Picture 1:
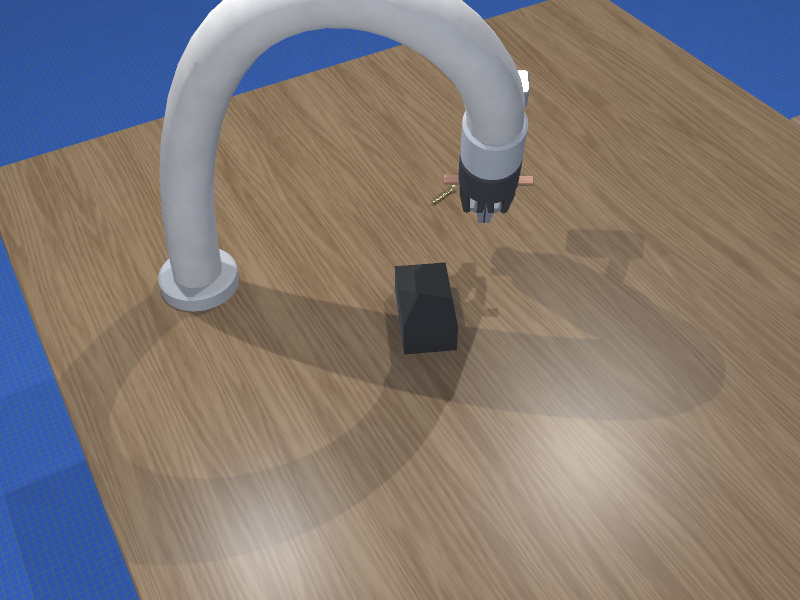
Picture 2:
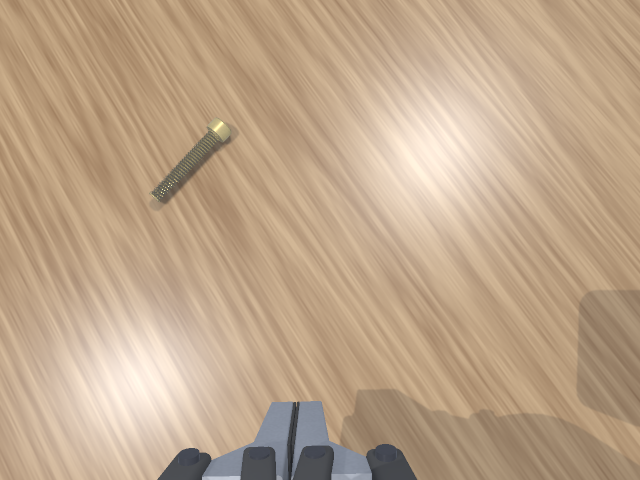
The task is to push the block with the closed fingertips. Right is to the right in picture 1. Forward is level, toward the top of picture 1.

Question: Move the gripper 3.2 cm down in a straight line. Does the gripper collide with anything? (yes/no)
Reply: no
